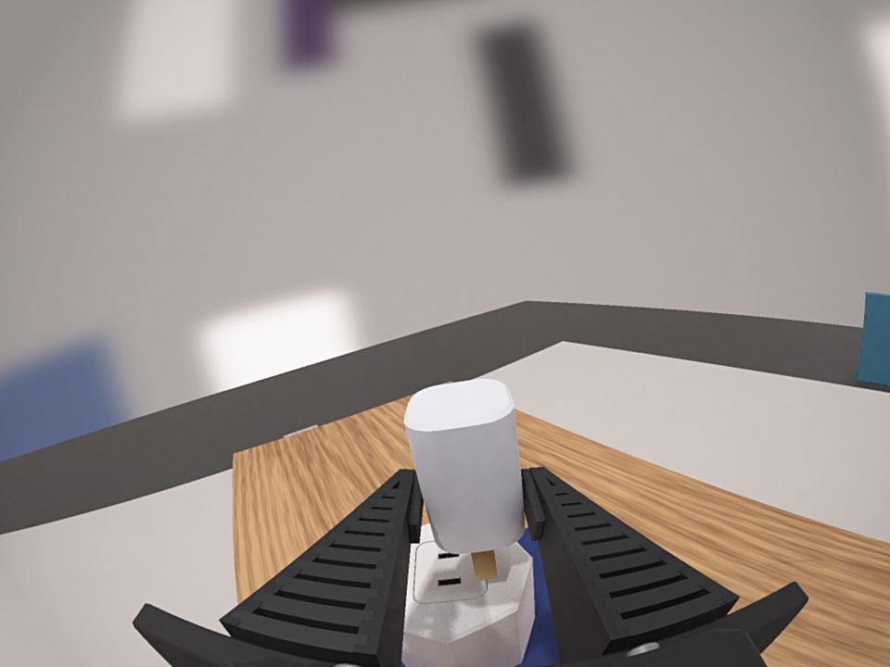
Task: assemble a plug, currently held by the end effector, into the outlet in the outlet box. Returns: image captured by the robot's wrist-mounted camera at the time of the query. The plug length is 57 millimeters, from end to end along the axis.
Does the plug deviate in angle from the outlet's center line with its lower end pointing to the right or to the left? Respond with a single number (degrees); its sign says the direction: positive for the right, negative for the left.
0
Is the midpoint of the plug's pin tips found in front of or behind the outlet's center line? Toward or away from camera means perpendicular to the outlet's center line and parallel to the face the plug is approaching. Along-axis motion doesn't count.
in front
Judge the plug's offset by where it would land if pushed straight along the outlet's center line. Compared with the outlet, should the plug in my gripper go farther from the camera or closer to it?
It should go farther from the camera.
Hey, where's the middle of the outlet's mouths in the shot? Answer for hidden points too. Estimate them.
(449,568)
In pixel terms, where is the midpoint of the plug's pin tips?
(485,563)
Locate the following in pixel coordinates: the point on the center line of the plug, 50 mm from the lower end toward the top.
(462,426)
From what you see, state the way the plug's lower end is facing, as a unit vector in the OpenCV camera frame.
[0.16, 0.96, 0.22]
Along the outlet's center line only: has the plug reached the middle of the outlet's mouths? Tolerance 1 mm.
no
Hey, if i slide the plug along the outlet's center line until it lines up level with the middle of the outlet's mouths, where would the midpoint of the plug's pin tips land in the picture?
(488,580)
